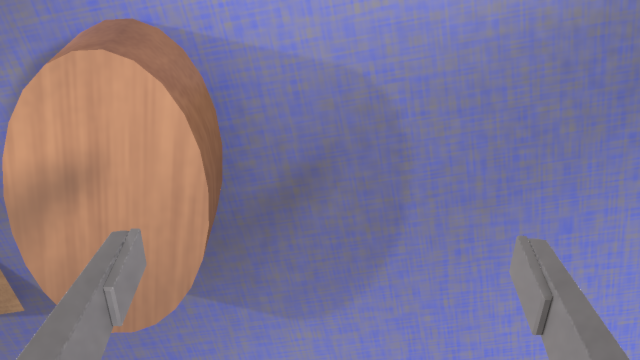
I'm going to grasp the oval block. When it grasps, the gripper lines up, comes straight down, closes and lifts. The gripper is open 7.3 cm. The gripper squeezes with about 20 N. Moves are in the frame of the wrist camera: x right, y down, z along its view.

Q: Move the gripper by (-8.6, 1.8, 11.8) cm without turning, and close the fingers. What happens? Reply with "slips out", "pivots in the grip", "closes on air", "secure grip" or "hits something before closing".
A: hits something before closing

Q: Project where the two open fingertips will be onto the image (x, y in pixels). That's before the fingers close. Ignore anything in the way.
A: (9, 260) and (195, 264)

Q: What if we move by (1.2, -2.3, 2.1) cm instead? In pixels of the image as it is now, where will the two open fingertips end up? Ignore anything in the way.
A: (221, 138) and (535, 143)

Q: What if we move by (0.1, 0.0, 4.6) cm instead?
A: (195, 227) and (462, 232)

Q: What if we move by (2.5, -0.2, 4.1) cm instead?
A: (281, 221) and (557, 226)

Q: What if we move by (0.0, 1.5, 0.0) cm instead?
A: (144, 318) and (512, 326)
